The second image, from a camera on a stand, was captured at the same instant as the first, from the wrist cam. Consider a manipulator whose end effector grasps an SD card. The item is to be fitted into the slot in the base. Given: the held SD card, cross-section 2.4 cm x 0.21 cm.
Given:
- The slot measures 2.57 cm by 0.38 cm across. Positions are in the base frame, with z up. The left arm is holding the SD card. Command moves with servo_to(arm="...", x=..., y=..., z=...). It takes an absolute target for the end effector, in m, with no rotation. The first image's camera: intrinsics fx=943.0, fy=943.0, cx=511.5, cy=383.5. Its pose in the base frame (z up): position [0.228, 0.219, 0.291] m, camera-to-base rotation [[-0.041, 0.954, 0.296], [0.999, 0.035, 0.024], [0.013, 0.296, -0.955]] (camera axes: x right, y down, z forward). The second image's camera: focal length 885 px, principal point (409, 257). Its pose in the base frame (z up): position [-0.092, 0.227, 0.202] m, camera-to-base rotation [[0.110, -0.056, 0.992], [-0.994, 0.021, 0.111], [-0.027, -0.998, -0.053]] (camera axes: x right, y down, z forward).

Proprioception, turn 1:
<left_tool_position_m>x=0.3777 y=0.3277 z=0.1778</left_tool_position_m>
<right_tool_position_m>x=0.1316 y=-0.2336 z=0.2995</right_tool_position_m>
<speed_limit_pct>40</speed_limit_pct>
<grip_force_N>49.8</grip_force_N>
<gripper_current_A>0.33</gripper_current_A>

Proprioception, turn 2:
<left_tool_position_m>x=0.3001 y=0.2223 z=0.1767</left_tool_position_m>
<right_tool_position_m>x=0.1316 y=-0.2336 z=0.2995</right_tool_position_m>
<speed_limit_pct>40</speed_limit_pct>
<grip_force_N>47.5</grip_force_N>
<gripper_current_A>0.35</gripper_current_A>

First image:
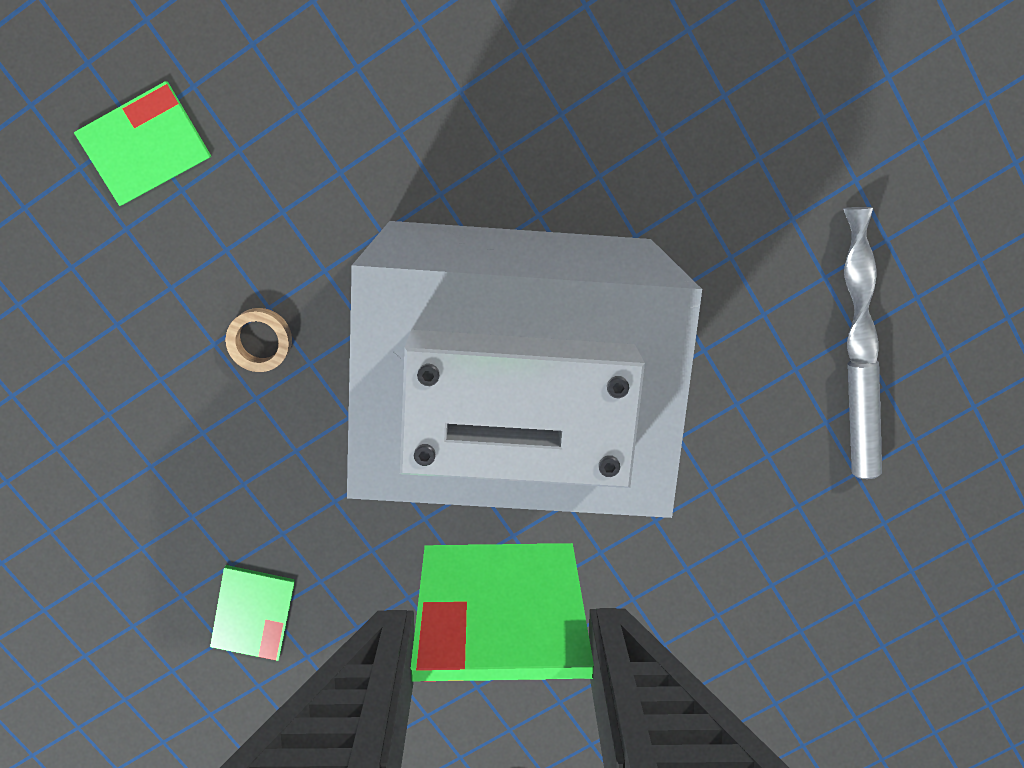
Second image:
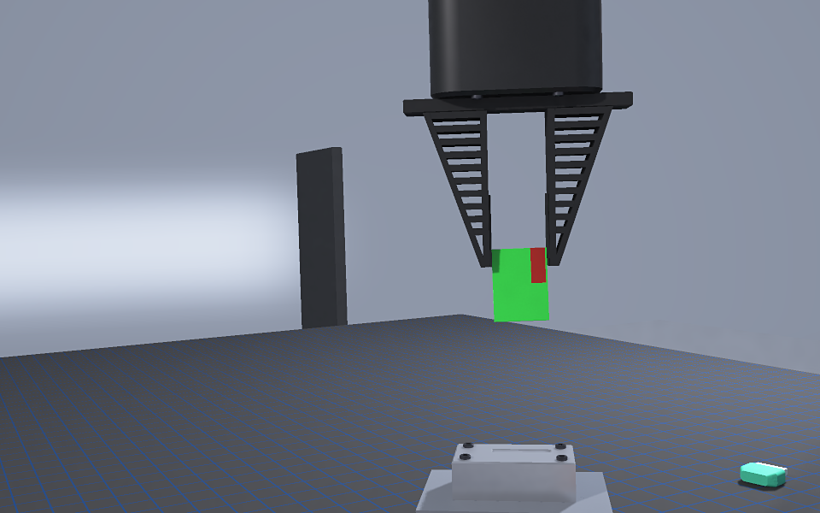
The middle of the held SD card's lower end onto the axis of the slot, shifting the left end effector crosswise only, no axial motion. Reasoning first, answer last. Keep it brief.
Now at x=0.3001 y=0.2223 z=0.1767
Move by x=0.0019 y=0.0012 z=0.0000
x: 0.3001 + 0.0019 = 0.3020
y: 0.2223 + 0.0012 = 0.2235
z: 0.1767 + 0.0000 = 0.1767
So: servo_to(arm="left", x=0.3020, y=0.2235, z=0.1767)
